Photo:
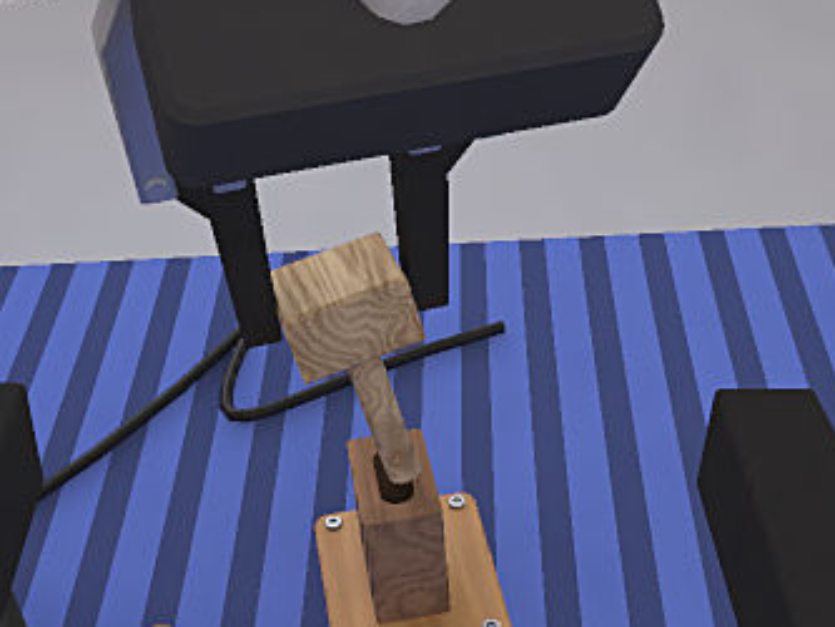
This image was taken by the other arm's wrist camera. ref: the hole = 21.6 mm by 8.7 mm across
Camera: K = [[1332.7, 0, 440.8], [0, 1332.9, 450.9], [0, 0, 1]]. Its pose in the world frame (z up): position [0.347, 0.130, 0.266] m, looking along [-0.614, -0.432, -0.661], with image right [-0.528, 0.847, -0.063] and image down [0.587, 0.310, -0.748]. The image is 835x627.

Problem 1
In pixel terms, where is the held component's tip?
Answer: [399, 463]
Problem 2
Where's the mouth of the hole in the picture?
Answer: [393, 475]
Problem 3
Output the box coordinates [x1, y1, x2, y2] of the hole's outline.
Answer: [372, 447, 414, 503]
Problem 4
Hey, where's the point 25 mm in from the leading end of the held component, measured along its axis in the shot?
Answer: [370, 381]
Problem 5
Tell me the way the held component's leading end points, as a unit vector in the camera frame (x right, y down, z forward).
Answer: [0.27, 0.79, 0.55]
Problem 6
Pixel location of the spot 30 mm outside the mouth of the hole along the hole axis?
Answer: [382, 382]
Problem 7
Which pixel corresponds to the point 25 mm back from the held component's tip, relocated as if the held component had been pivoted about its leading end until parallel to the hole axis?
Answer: [391, 385]
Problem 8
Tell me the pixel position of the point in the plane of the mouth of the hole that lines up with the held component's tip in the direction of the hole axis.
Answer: [401, 473]
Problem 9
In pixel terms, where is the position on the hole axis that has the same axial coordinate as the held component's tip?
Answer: [391, 464]
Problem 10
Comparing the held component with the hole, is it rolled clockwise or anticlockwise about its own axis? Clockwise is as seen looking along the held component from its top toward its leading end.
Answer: anticlockwise
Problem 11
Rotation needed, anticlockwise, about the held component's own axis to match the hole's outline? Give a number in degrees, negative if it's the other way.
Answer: -6
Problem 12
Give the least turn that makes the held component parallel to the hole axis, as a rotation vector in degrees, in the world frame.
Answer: [-14, -1, 0]
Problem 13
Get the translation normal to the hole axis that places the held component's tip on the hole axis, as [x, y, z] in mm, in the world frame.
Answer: [1.3, -1.6, 0.0]
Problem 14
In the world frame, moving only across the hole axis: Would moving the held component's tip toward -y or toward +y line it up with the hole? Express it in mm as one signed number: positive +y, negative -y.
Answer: -1.6
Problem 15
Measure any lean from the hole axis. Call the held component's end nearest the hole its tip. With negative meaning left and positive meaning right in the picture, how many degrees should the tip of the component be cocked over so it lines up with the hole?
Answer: -11°
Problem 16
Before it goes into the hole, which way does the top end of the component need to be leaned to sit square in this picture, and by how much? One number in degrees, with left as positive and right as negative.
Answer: -11°
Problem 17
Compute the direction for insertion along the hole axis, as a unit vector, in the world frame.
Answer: [0.00, 0.00, -1.00]
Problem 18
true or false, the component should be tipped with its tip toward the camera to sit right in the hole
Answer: false
